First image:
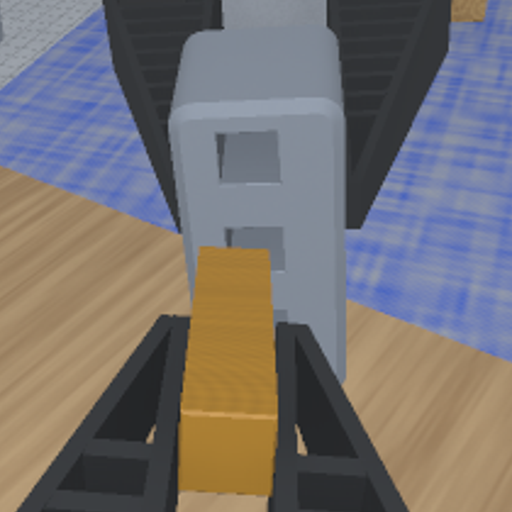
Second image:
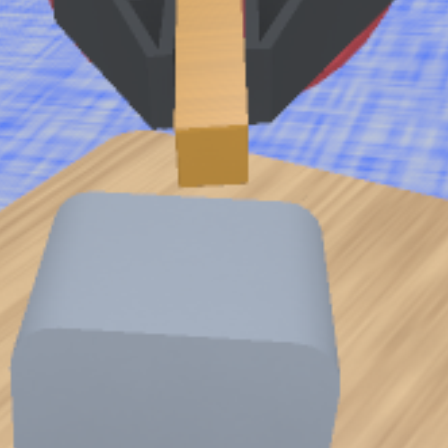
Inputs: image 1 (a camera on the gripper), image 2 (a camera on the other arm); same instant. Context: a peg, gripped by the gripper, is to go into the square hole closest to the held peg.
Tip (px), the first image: [232, 278]
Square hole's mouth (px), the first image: [248, 159]
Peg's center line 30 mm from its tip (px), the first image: [228, 403]
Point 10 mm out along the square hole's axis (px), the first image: [245, 195]
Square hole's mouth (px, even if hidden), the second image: [197, 273]
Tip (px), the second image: [212, 158]
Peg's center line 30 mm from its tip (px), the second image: [210, 27]
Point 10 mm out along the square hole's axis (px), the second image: [200, 230]
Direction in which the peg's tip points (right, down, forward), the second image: [-0.05, 0.79, -0.61]
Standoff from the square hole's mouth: 2.94 cm
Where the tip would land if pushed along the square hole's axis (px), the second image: [206, 271]
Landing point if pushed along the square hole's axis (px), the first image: [242, 158]
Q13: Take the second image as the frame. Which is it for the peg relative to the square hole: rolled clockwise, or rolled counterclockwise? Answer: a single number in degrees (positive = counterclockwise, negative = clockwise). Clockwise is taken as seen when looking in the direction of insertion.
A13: -6
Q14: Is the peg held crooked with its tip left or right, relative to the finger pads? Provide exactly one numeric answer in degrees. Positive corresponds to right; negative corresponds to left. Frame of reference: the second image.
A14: 1
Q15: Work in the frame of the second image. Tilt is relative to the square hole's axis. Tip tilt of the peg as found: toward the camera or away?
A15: As found, the tip is tilted 14° away from the camera.
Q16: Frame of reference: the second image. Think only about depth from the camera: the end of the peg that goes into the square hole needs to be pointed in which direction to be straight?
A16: Toward the camera
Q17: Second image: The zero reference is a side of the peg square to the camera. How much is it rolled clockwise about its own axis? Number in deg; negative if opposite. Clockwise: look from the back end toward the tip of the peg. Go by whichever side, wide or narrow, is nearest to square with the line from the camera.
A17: 1
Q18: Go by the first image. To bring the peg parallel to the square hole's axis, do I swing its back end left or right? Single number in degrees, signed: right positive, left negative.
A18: -1
